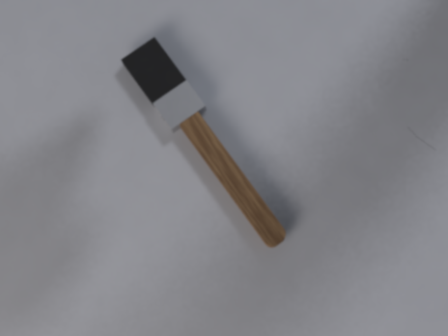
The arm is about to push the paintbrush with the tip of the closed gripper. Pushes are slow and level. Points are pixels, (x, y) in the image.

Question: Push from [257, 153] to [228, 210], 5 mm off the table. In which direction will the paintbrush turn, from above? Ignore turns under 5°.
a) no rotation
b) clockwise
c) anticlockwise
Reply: b
